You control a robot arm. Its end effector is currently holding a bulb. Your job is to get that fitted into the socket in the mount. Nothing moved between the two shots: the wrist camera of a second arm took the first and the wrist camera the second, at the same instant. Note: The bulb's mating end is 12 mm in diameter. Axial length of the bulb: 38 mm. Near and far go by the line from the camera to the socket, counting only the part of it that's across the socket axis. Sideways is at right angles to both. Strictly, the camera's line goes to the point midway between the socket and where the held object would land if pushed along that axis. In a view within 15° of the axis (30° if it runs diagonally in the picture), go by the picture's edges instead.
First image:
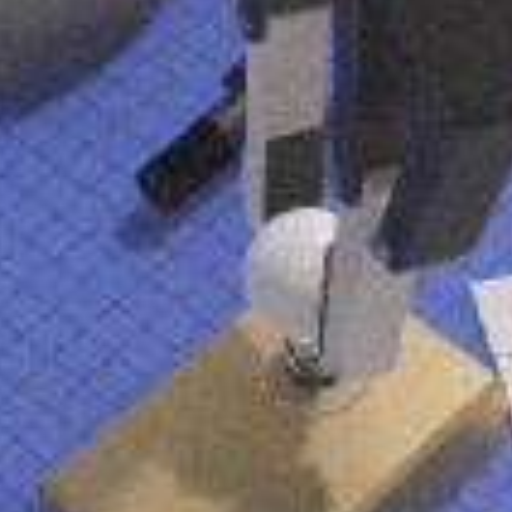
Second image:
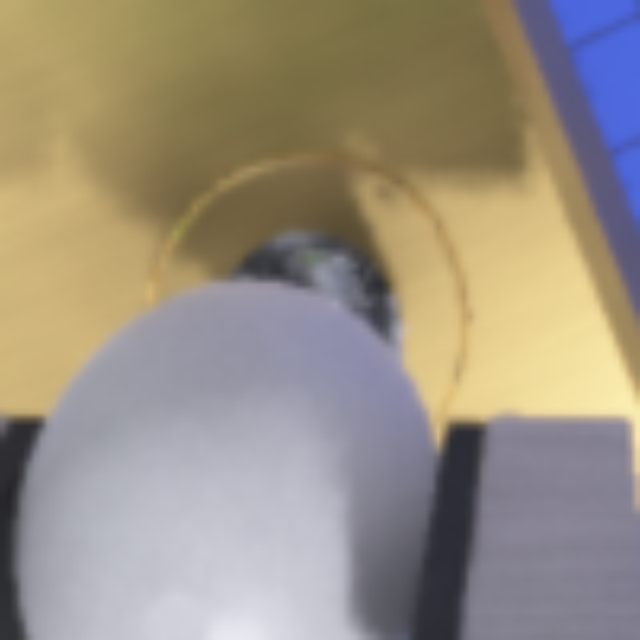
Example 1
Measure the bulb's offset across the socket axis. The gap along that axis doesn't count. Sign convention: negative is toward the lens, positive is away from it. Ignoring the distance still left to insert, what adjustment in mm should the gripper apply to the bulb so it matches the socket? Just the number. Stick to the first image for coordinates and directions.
-1.4

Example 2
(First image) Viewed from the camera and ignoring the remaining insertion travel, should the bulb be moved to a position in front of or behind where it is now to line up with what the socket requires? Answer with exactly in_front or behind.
in_front

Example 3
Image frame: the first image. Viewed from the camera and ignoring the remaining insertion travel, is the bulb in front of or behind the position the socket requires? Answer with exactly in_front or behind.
behind

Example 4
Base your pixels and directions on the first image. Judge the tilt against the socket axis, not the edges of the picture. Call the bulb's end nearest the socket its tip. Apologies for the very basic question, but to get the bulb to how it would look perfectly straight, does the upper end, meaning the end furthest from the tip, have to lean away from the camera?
Yes
